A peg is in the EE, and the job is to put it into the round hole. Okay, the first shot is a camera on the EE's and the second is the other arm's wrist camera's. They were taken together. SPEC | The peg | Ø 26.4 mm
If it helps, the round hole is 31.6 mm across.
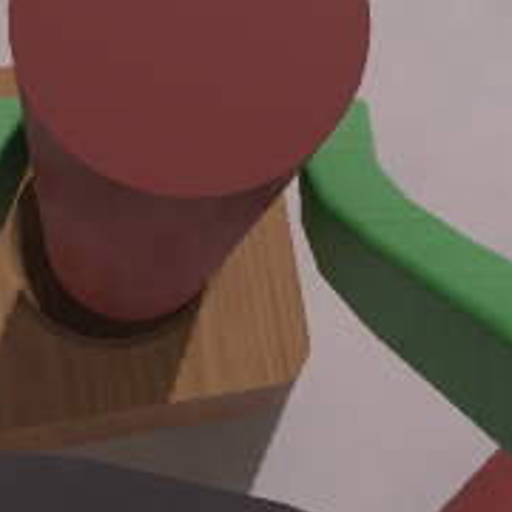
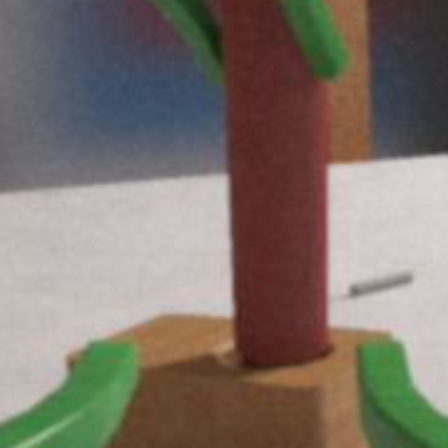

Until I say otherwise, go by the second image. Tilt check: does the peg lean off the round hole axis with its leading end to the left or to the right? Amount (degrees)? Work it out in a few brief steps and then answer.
Leading end at (281, 344)
50 mm back along its center line: (277, 166)
If it were straight, that would be at (271, 163)
The difference has a component of 5.6 px to the right
At about 3.81 px/mm, that's 5.6 / 3.81 = 1.5 mm
Its top leans asin(1.5 / 50) = 2° that way, so its leading end points to the left
Answer: Left, 2°
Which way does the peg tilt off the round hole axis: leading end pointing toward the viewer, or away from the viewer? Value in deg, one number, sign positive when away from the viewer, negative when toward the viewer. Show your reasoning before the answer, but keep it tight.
If it were straight, the peg would be seen about 74° from end-on
It's seen about 68° from end-on
Its top leans 74 - 68 = 6° toward the viewer, so its leading end points away from the viewer
Answer: 6
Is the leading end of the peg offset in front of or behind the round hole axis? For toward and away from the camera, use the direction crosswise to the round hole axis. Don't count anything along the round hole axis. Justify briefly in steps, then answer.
Leading end at (281, 344), round hole at (273, 350)
Gap along the axis ≈ 2.3 mm
Pushed straight in, it lands at (281, 352)
Its miss has a component of 2.2 px toward the viewer
Scale that way ≈ 1.01 px/mm
Offset = 2.2 / 1.01 = 2.2 mm
Answer: In front
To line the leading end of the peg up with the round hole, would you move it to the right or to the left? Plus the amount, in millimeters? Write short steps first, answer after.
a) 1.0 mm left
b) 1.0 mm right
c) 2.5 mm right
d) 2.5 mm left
Leading end at (281, 344), round hole at (273, 350)
Gap along the axis ≈ 2.3 mm
Pushed straight in, it lands at (281, 352)
Its miss has a component of 8.8 px to the right
Scale that way ≈ 3.58 px/mm
Offset = 8.8 / 3.58 = 2.5 mm
Answer: d
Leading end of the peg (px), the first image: (134, 231)
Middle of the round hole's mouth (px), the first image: (113, 232)
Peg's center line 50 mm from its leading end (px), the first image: (148, 175)
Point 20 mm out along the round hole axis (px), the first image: (103, 204)
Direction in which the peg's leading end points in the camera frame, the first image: [-0.12, 0.22, 0.97]
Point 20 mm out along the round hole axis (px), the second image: (269, 281)
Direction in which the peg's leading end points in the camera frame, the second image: [0.01, 0.93, 0.37]
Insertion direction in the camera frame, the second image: [0.04, 0.96, 0.27]
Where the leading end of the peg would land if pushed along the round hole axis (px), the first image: (134, 234)
